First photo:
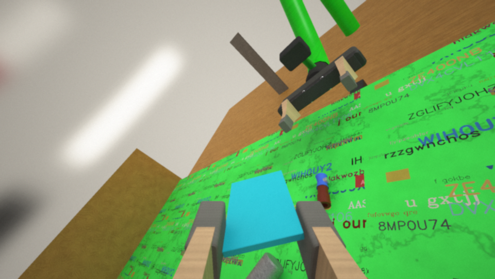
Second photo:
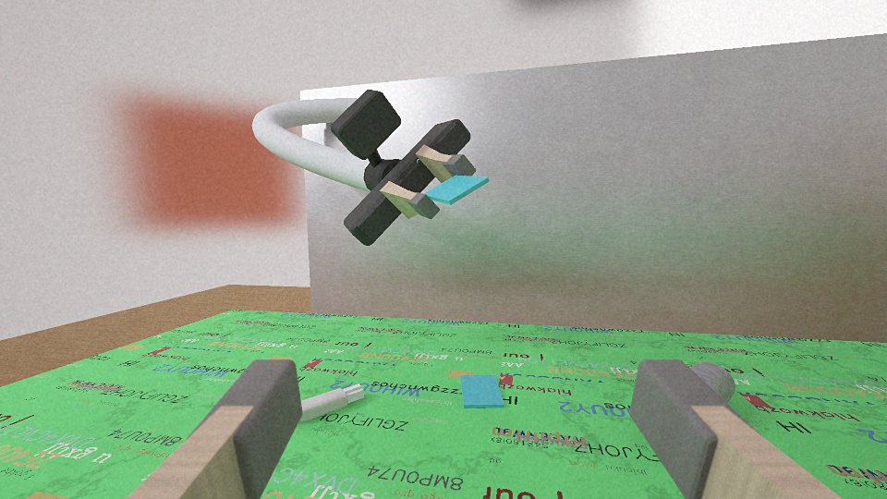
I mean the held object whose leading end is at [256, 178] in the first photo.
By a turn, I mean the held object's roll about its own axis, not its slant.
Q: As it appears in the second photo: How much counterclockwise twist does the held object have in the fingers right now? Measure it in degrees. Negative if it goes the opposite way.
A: -16
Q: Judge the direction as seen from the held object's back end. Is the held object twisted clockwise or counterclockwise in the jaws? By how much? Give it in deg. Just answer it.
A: 16° counterclockwise
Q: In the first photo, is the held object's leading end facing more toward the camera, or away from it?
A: Away
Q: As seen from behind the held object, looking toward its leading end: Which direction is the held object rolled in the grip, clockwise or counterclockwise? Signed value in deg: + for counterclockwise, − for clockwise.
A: 16
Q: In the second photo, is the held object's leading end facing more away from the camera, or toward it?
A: Toward
